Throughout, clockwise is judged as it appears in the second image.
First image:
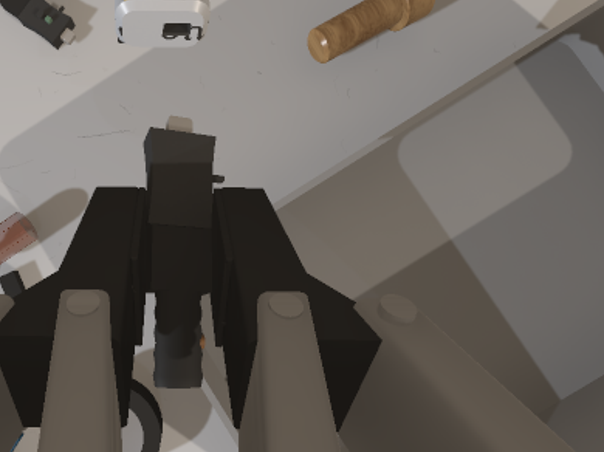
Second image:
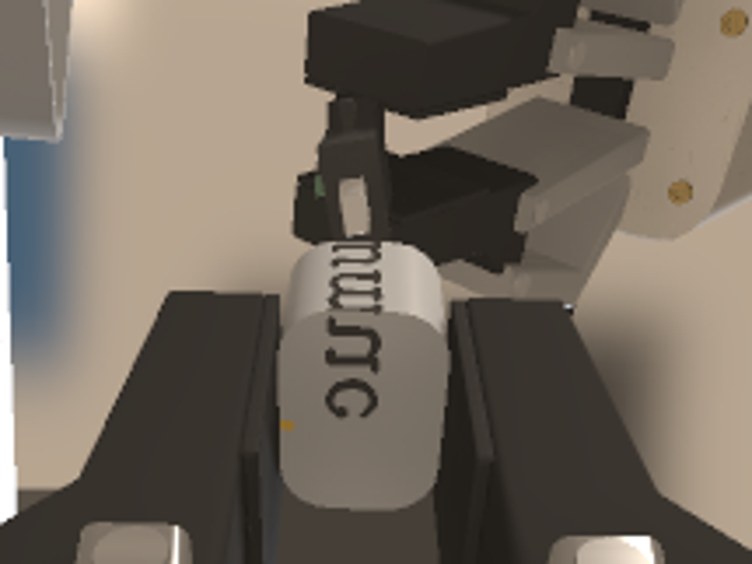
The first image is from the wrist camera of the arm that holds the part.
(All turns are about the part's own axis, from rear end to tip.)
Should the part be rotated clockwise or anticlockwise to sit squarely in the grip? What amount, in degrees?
15° clockwise

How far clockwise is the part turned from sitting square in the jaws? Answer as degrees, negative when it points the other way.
-15
